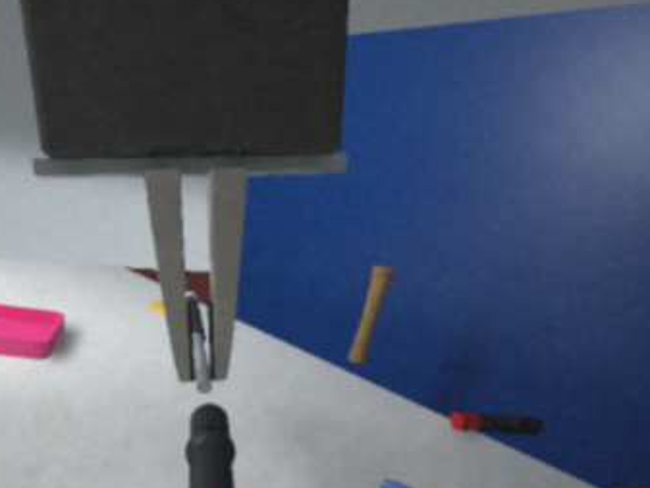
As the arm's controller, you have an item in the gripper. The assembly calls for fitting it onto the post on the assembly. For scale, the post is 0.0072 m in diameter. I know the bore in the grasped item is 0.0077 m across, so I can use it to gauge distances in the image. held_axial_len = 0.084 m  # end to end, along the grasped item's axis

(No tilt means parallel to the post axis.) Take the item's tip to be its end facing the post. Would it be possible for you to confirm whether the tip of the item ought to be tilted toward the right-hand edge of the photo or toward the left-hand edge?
It ought to be tilted toward the left-hand edge.
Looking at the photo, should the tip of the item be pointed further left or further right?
It should be pointed further left.
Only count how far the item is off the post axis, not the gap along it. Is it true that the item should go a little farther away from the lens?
No
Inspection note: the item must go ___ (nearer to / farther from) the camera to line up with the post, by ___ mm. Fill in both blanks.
Nearer to, 2.2 mm
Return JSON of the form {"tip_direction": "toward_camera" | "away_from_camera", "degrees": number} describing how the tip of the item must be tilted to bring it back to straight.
{"tip_direction": "toward_camera", "degrees": 4.6}
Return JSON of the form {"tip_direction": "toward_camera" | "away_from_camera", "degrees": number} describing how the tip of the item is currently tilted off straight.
{"tip_direction": "away_from_camera", "degrees": 4.6}
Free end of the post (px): (204, 386)
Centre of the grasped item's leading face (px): (209, 420)
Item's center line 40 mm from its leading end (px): (211, 472)
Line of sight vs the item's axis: 25.3°
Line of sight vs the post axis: 25.7°
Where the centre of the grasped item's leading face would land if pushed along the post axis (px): (204, 391)
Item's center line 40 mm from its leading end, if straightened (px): (219, 479)
